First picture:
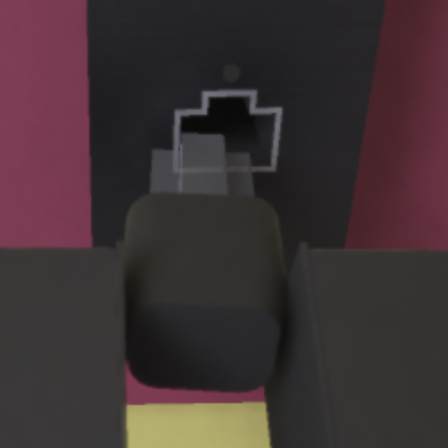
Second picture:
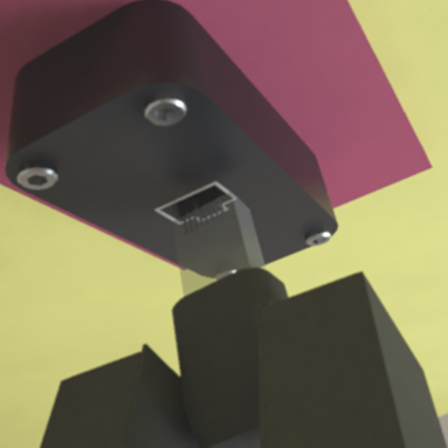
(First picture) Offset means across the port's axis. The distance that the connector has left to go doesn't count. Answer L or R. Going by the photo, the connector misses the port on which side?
L

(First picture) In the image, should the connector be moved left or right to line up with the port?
Right

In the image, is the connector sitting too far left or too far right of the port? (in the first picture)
Left

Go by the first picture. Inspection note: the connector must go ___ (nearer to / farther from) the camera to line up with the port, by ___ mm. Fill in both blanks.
Nearer to, 1.2 mm

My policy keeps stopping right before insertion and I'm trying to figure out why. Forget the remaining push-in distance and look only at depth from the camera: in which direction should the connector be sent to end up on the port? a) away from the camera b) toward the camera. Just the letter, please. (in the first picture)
b

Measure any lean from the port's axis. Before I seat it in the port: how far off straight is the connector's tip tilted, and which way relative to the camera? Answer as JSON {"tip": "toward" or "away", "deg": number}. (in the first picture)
{"tip": "toward", "deg": 2.4}

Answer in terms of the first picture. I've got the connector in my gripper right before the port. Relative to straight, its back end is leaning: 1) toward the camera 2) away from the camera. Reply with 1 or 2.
2

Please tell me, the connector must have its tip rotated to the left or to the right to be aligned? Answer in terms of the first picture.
To the left.

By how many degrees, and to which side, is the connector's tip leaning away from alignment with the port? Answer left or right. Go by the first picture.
5.9 degrees, right
